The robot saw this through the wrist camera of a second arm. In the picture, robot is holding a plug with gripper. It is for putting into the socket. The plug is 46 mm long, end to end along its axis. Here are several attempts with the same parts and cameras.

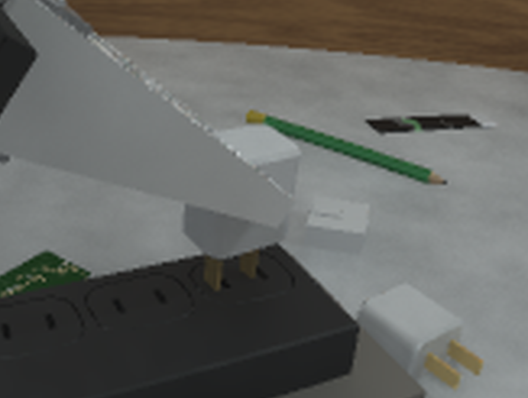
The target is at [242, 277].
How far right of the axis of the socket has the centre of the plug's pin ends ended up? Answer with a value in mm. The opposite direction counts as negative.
-3.8
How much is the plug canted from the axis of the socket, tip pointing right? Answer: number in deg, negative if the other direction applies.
-3
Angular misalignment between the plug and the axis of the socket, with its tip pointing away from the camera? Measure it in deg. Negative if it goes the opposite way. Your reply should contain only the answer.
2

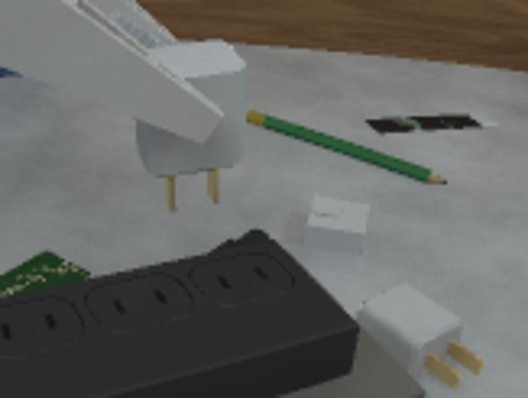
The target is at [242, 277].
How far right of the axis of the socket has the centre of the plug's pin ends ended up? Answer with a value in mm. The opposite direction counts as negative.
-16.0
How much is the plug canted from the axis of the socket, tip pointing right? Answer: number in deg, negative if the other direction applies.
3
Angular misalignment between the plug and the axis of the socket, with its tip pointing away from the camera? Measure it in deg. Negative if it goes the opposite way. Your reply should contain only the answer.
5

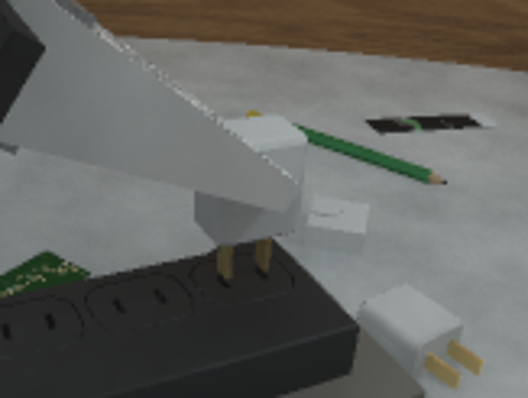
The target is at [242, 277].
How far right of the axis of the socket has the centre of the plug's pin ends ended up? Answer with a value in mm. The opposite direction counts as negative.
0.0
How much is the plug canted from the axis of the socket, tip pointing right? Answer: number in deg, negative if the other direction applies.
0
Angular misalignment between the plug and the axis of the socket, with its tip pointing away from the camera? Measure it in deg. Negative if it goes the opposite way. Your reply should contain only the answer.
0

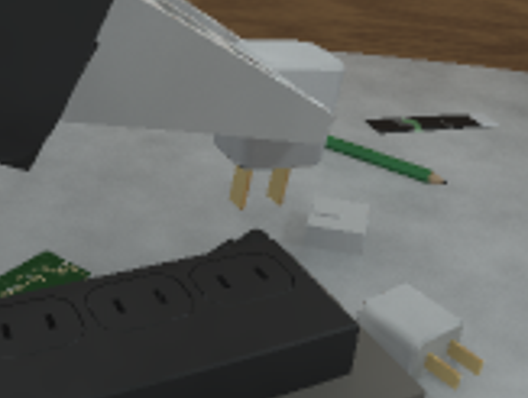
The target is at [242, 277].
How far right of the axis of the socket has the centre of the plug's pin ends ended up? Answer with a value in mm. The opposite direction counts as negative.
2.1
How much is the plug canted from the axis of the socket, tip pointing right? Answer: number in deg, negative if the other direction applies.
-7
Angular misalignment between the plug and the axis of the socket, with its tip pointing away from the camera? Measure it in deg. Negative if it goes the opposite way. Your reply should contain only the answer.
-1

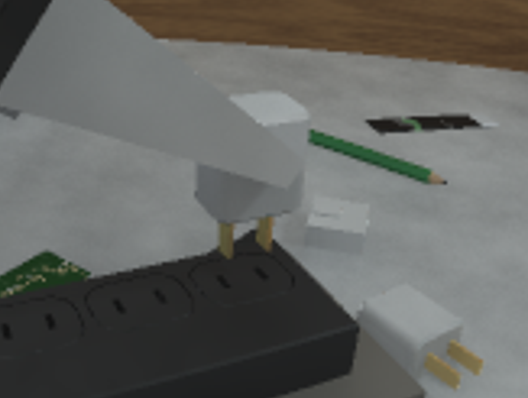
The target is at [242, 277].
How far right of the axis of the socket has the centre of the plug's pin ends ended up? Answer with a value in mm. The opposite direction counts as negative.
0.0
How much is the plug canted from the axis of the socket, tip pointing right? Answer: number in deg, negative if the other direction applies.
0
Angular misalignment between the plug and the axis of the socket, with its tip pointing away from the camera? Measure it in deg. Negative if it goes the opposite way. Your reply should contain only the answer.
0

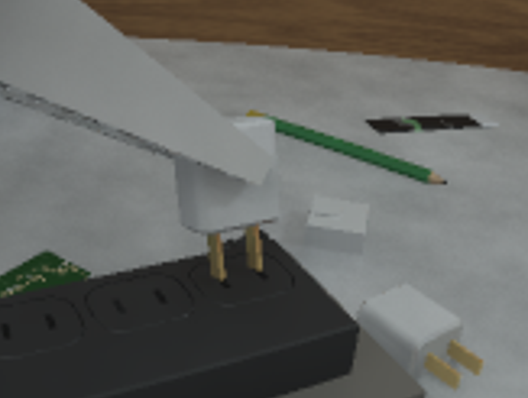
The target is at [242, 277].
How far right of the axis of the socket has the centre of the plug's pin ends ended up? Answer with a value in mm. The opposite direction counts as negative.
-1.6
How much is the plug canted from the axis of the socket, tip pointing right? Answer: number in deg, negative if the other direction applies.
10
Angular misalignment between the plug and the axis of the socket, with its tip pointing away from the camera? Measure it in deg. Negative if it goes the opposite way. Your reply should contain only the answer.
-17

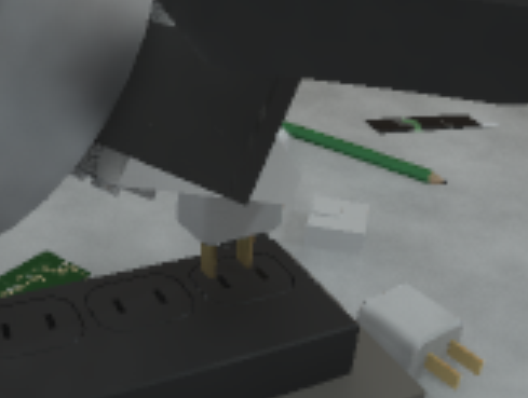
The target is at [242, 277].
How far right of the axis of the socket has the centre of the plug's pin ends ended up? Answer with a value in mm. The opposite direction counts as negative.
-5.1
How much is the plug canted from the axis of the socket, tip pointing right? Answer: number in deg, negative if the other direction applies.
0
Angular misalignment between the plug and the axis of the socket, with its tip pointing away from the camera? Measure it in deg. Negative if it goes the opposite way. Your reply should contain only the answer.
0

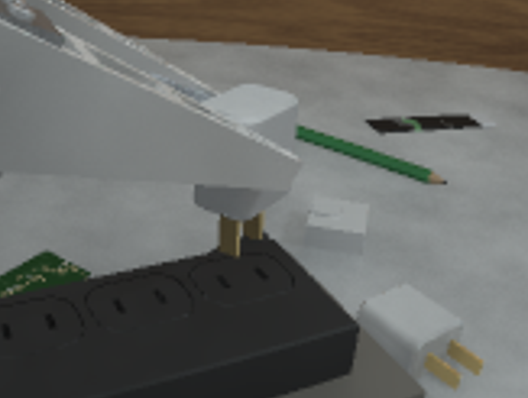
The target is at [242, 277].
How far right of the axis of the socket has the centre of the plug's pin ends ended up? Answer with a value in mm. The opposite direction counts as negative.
-1.2
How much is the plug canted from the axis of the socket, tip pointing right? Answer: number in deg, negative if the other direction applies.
1
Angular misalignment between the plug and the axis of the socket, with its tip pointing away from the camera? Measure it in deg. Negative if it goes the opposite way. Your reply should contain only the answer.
-2
